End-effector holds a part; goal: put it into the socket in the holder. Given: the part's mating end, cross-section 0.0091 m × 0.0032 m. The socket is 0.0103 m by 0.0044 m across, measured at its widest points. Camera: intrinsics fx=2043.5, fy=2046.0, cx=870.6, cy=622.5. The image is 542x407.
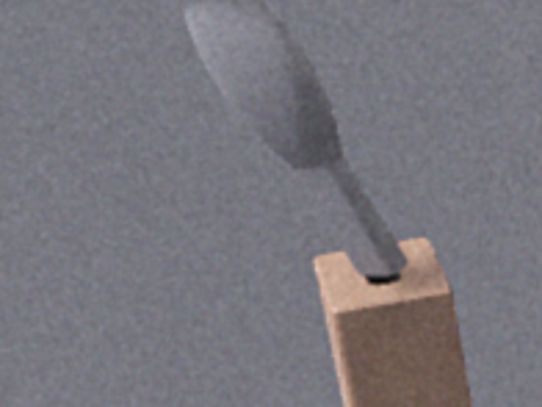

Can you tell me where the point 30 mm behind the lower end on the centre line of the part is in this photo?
[252, 55]
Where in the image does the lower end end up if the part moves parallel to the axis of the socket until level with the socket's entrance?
[386, 283]
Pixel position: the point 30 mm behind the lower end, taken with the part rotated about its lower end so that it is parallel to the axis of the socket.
[337, 28]
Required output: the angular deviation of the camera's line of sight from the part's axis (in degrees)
71°
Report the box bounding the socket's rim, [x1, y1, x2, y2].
[360, 258, 401, 285]
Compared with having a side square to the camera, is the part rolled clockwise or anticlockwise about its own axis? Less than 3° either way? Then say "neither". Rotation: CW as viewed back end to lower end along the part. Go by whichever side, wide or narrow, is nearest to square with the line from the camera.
Anticlockwise
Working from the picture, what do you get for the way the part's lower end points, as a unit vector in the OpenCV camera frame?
[0.38, 0.74, 0.55]
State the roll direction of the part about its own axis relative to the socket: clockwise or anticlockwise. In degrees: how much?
Anticlockwise, 33°
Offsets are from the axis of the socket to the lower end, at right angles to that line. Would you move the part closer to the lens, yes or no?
No
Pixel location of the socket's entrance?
[380, 271]
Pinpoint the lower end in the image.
[383, 268]
